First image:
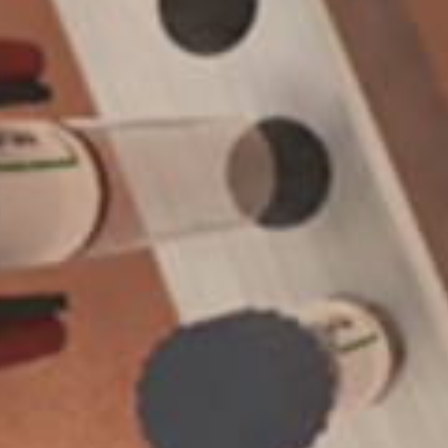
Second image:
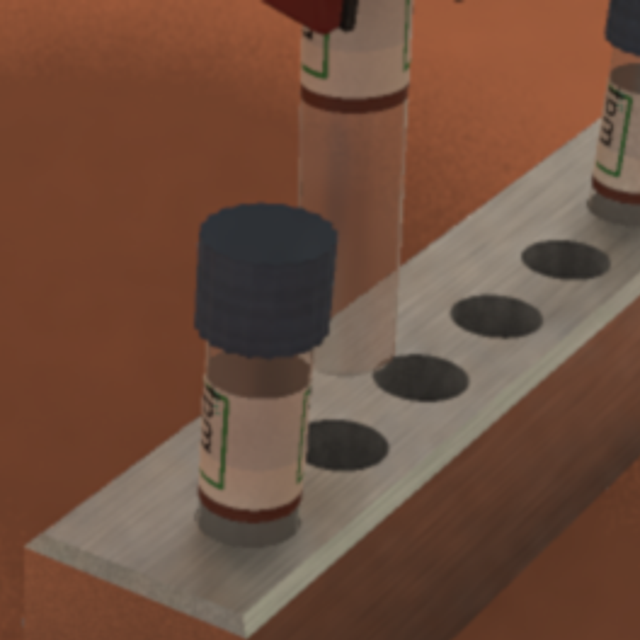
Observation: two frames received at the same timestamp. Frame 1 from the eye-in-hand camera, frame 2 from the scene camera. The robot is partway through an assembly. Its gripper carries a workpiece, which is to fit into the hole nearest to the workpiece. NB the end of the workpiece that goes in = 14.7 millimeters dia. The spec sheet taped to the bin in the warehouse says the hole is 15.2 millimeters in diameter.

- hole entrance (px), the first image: [278, 173]
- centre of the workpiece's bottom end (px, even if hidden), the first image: [225, 173]
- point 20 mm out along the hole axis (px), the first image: [216, 179]
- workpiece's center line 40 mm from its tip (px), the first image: [46, 192]
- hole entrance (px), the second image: [338, 445]
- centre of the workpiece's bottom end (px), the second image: [344, 356]
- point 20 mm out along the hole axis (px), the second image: [350, 325]
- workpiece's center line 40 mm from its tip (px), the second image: [354, 90]
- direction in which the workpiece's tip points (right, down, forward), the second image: [0.04, 0.82, 0.57]
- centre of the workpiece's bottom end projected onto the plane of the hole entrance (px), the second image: [336, 440]
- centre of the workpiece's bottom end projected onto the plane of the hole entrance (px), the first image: [269, 169]

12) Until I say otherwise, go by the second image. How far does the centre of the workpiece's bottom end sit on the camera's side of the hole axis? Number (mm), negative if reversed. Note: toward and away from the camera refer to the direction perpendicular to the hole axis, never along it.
-1.3

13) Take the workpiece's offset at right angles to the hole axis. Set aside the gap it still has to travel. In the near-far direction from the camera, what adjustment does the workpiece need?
Move it nearer the camera.

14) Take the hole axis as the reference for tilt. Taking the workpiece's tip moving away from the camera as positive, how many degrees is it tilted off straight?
-2°

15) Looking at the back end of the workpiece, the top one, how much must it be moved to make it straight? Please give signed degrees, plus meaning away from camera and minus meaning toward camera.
-2°

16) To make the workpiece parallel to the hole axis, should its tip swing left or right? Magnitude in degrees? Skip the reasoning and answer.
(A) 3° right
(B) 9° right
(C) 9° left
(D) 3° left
D

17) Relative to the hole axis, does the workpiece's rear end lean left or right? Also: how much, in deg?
left, 3°

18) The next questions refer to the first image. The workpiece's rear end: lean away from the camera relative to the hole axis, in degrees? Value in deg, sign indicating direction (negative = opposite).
4

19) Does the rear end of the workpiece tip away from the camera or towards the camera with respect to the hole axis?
away
